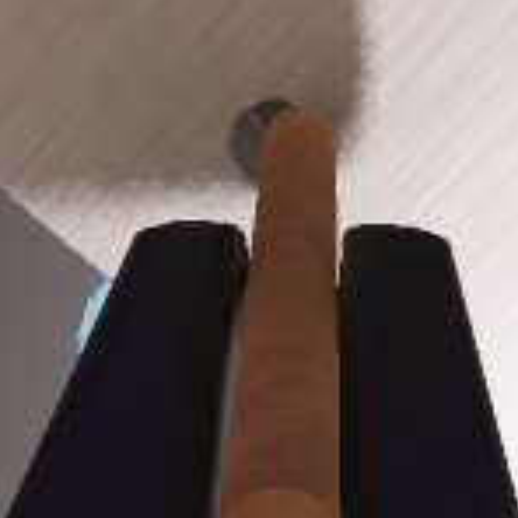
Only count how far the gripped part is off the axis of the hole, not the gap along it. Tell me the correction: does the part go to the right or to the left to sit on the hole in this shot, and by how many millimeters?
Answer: To the left, 2 millimeters

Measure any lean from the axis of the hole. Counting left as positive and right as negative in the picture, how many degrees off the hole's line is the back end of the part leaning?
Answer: -2.7°

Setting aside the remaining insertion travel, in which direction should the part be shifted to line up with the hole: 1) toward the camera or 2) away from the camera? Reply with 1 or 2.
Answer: 2

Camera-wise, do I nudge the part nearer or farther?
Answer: farther
